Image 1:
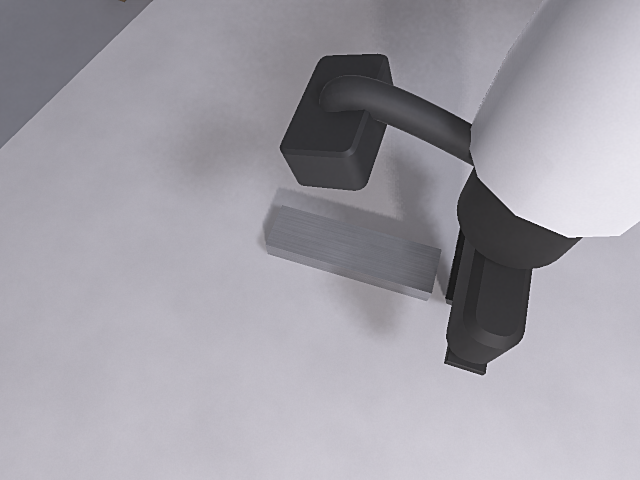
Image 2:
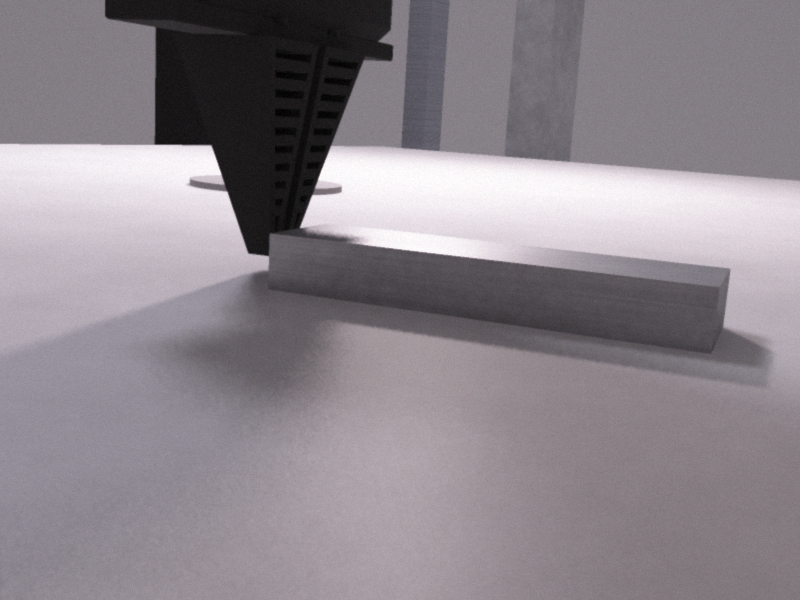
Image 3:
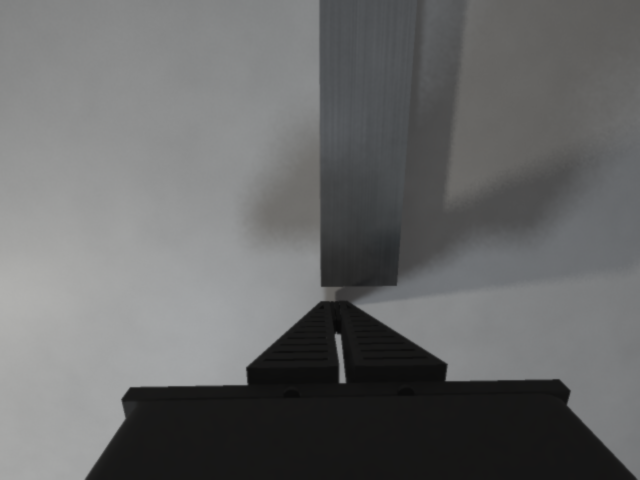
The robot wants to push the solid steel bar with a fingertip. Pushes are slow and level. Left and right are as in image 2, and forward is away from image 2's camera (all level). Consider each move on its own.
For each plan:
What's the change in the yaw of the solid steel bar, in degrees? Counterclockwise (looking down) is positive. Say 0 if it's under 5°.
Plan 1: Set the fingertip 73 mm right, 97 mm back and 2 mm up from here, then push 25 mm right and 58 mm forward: 34
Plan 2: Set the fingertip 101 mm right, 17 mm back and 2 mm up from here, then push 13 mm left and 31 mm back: -23
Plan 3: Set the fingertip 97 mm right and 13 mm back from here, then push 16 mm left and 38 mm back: -27
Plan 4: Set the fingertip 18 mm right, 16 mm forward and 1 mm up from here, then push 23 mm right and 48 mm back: 27
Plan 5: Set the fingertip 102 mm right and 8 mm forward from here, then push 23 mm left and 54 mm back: -22
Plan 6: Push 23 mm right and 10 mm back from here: 0
